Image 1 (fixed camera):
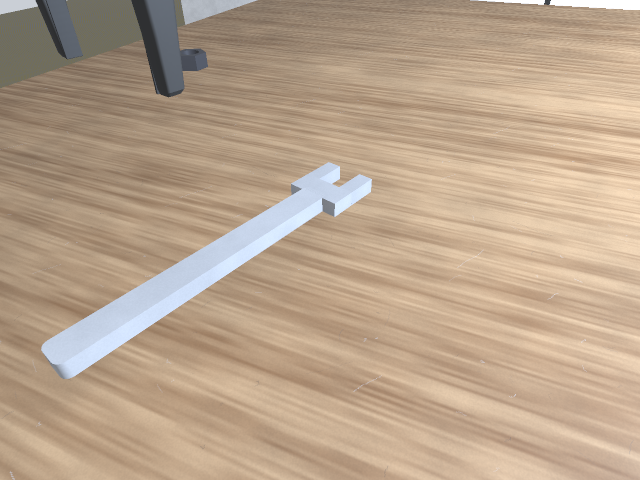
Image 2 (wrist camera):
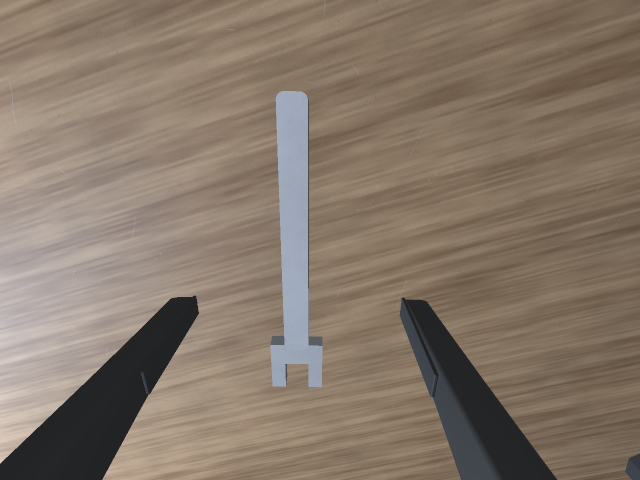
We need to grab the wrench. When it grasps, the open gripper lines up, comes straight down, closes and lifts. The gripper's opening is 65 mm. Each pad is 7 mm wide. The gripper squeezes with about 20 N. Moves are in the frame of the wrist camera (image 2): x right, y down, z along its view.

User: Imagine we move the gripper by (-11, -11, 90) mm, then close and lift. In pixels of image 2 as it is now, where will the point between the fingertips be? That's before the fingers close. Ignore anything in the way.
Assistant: (290, 256)

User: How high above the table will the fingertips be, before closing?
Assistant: 19 mm

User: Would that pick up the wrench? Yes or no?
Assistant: No

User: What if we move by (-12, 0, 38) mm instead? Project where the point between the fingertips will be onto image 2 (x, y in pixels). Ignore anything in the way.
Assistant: (278, 287)

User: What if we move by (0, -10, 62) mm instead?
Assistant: (307, 261)

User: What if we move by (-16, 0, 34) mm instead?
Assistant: (266, 289)

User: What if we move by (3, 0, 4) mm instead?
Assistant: (308, 302)

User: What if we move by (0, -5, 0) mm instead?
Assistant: (299, 291)

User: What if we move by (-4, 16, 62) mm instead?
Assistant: (298, 311)

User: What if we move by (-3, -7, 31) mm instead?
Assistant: (297, 273)
